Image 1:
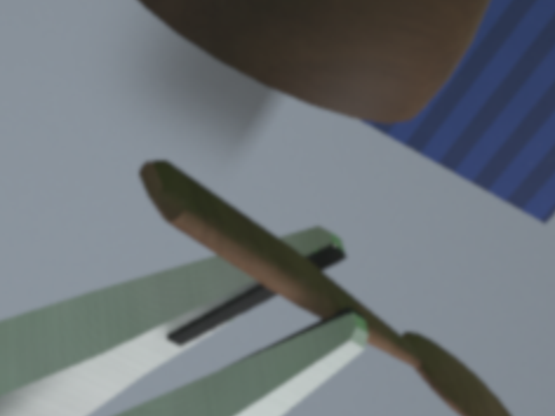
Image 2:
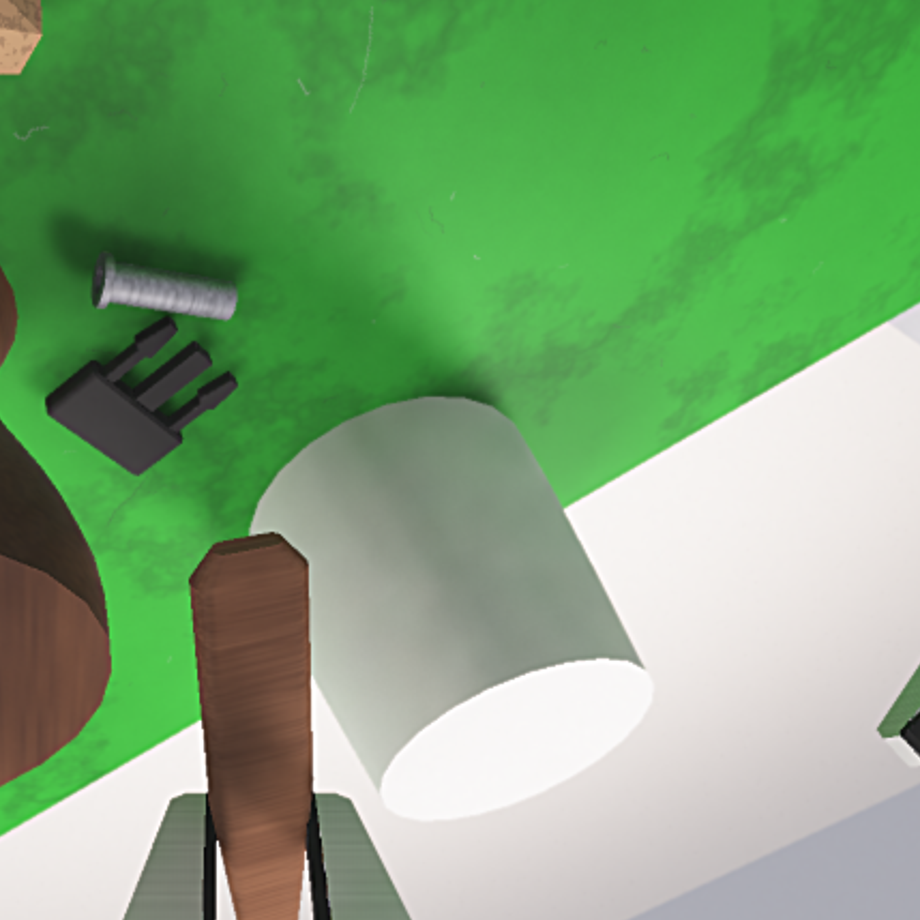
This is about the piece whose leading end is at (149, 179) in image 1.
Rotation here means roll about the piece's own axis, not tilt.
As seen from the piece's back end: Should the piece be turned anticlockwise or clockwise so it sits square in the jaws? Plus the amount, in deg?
Anticlockwise, 15°
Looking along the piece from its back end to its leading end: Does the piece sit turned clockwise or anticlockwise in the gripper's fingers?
Clockwise
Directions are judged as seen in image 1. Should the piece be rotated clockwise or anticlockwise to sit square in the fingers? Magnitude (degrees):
Clockwise, 15°
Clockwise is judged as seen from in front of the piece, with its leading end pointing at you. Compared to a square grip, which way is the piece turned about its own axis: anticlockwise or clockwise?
Anticlockwise
